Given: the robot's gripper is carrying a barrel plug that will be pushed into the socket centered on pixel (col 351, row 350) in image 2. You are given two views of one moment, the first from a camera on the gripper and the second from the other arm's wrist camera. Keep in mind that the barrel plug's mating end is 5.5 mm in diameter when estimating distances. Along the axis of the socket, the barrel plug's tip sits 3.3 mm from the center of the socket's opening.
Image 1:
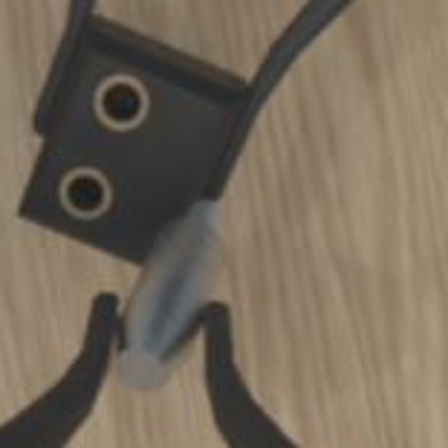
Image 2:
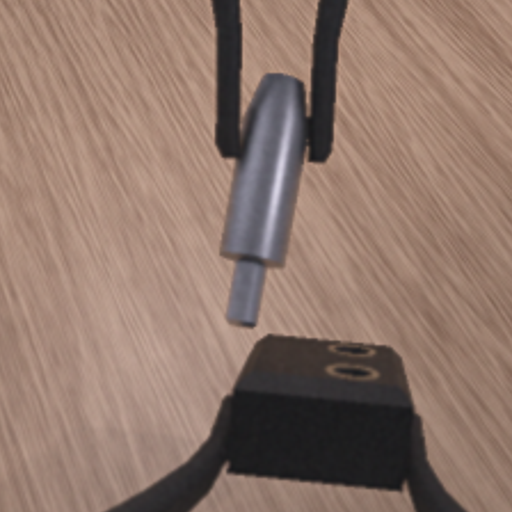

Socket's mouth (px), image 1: (85, 193)
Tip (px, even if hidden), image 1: (207, 212)
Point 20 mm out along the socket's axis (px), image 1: (66, 233)
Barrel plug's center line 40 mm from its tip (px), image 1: (140, 370)
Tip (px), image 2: (240, 326)
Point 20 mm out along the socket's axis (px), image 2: (365, 231)
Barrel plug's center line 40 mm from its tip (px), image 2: (283, 82)
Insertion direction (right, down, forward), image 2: [-0.09, 0.93, 0.34]
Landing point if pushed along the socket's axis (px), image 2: (239, 346)
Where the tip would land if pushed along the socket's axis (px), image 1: (208, 206)
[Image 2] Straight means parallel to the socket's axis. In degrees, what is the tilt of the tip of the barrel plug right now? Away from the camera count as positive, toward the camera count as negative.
-16°
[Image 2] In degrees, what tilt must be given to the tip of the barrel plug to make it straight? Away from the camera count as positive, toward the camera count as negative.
+16°
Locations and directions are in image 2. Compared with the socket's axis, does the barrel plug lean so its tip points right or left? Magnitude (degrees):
Left, 5 deg
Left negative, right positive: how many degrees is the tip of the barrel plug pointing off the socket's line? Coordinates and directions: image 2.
-5°
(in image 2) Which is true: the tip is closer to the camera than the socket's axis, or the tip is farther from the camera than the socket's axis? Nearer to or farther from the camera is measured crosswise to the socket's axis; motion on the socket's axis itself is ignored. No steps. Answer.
Closer
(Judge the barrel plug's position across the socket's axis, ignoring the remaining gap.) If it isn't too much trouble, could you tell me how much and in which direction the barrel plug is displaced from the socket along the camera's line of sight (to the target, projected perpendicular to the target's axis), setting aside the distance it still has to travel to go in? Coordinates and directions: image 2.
5.3 mm toward the camera
